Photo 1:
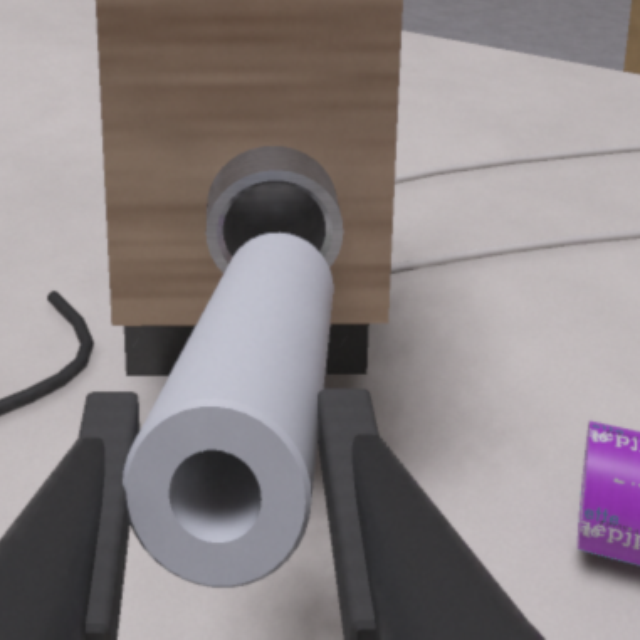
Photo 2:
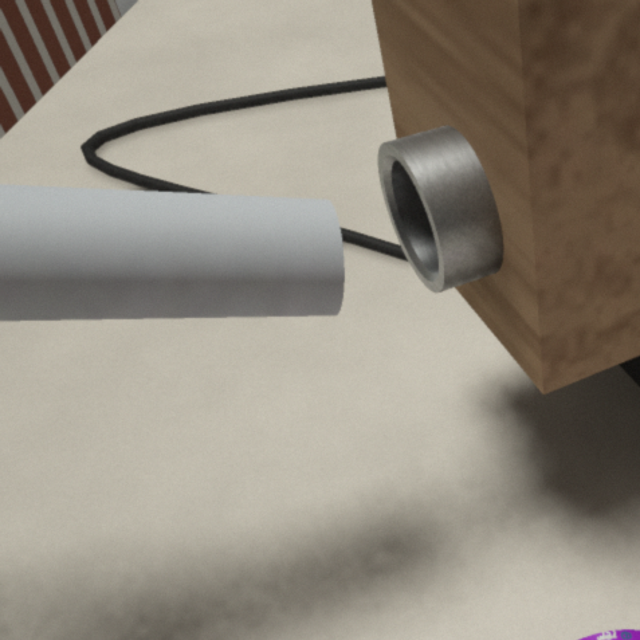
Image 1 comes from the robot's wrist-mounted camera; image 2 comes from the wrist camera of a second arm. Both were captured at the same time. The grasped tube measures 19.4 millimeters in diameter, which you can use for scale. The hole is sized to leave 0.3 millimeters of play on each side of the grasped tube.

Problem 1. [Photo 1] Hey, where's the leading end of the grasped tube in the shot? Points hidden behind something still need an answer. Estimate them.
(278,287)
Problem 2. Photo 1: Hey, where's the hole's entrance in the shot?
(274,233)
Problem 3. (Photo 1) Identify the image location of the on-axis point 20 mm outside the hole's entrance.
(280,289)
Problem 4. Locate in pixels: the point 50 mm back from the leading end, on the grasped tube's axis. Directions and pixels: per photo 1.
(247,390)
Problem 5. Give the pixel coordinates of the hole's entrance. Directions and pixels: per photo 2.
(410,220)
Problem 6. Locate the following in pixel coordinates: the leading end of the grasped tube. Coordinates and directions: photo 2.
(330,258)
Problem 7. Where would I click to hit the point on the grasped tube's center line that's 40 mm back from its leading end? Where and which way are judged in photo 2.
(55,254)
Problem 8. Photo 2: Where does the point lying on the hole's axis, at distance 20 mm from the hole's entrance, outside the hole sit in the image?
(299,254)
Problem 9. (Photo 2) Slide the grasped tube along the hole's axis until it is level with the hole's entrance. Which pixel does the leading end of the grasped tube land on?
(412,232)
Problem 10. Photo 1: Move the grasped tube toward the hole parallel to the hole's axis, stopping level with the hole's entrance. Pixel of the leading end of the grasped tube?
(274,244)
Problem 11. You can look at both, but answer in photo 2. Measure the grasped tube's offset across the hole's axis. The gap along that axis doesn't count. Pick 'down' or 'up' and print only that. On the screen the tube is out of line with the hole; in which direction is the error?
down
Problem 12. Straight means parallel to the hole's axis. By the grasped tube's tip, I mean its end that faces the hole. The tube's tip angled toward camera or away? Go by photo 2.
away
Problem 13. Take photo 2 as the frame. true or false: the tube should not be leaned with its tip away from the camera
true
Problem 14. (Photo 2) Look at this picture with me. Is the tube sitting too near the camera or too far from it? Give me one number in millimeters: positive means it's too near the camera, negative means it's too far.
-1.4 mm
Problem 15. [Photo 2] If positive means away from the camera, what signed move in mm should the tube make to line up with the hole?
-1.4 mm
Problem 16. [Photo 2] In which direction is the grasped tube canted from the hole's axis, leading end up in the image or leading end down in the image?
Down
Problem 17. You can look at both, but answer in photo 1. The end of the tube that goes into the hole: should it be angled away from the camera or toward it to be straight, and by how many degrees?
Toward the camera, 17.0°
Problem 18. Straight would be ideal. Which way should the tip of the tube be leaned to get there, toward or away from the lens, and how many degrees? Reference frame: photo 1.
Toward the lens, 17.0°
